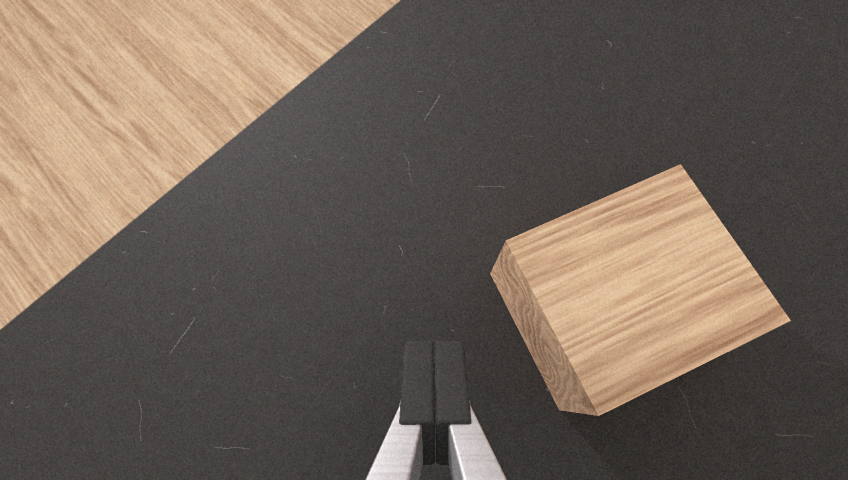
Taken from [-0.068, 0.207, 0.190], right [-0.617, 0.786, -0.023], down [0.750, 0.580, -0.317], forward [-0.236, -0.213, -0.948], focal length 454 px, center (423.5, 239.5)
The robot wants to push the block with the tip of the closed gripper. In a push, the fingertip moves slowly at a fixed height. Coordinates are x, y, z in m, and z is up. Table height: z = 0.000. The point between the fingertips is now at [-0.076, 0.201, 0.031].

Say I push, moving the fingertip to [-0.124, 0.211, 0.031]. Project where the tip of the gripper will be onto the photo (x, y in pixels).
[541, 269]

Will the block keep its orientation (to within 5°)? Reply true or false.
false

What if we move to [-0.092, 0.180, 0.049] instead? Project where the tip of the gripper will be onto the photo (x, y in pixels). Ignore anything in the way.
[414, 274]

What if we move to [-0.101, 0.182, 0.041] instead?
[435, 264]

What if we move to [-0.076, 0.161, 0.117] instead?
[257, 187]

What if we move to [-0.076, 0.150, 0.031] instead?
[324, 272]

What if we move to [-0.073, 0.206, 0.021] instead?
[440, 378]
